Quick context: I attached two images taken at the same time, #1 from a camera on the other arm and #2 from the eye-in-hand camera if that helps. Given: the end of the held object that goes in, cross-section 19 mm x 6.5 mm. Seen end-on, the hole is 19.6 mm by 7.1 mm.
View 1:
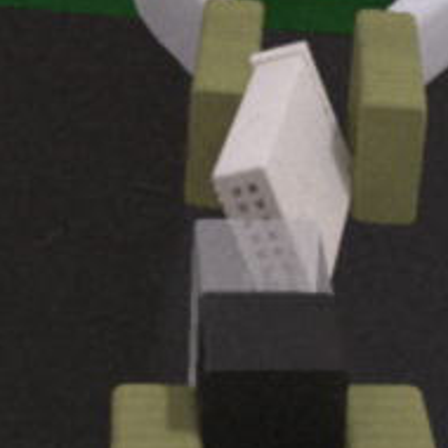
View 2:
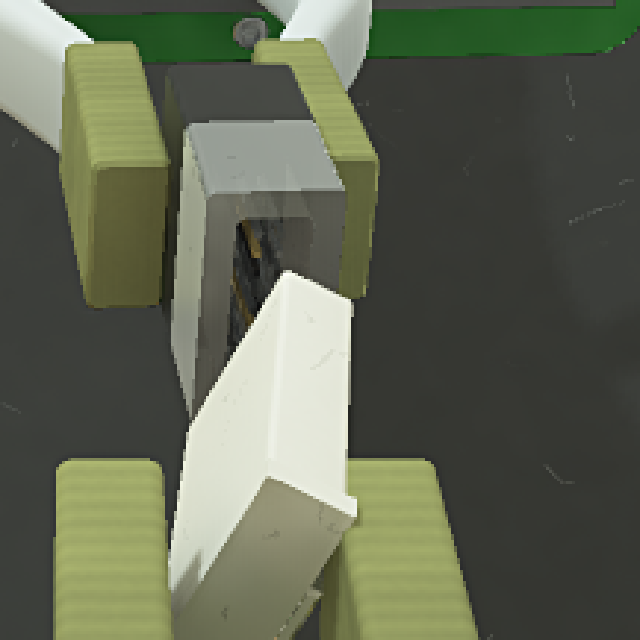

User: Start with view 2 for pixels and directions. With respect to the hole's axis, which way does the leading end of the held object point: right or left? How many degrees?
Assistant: right, 13°

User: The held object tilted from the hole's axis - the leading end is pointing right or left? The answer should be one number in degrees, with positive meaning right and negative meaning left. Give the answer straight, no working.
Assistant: 13

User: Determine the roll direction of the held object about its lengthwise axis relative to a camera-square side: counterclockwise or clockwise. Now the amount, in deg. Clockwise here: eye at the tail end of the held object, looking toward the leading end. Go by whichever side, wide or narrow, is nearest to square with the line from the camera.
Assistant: clockwise, 22°

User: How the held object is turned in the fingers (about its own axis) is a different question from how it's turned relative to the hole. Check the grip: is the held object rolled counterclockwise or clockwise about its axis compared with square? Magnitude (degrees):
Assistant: clockwise, 24°

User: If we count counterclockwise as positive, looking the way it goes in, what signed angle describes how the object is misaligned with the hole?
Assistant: -23°

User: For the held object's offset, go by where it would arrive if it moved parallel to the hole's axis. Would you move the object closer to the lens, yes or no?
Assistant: No

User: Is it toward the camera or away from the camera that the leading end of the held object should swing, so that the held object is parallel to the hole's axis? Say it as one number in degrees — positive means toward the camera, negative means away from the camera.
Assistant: 6

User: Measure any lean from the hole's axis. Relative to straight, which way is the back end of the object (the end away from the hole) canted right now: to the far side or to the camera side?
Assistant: Camera side
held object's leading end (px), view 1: [267, 245]
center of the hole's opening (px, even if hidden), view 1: [252, 326]
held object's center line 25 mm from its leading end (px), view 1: [302, 133]
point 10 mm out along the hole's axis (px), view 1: [245, 270]
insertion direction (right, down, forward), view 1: [0.02, 0.32, -0.95]
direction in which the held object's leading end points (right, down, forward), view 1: [-0.23, 0.31, -0.92]
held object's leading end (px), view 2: [268, 367]
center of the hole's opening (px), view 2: [267, 311]
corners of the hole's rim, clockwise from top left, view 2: [236, 219], [314, 217], [297, 399], [222, 402]
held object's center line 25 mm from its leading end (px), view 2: [250, 564]
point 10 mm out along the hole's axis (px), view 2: [290, 378]
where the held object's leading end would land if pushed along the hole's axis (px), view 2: [244, 291]
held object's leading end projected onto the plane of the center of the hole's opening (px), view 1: [275, 307]
